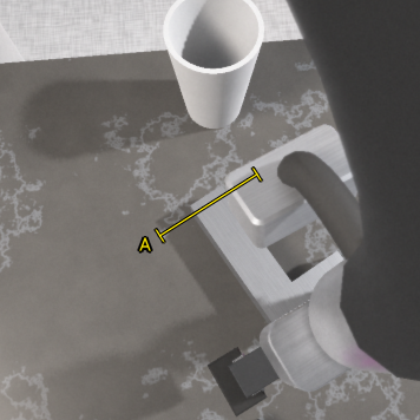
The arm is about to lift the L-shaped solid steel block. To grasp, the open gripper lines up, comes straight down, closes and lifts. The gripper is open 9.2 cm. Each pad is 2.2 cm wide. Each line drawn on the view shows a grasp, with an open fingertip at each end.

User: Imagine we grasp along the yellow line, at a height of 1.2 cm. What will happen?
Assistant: It swings in the fingers, since they grip too far from its center of mass.
